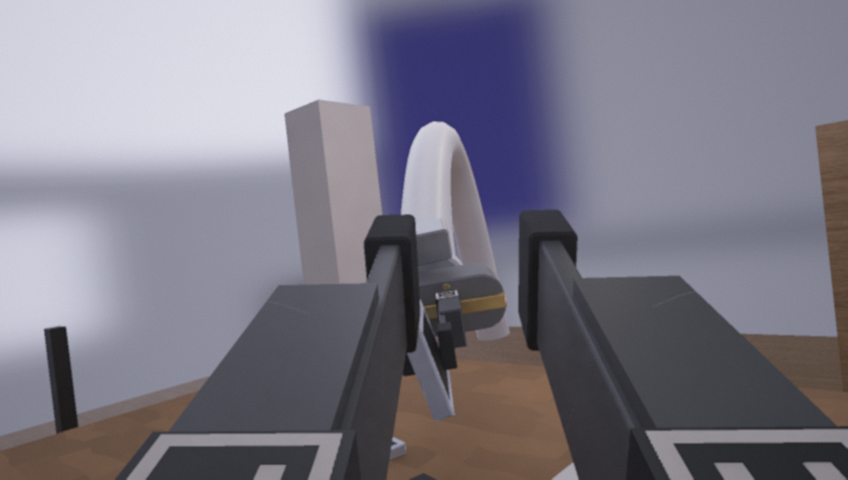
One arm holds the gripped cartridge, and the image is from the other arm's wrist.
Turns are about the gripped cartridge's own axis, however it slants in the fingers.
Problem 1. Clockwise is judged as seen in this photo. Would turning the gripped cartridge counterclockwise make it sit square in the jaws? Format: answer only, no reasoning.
No
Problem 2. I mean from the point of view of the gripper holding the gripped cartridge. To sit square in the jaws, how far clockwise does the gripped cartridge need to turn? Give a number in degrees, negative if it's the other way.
-12
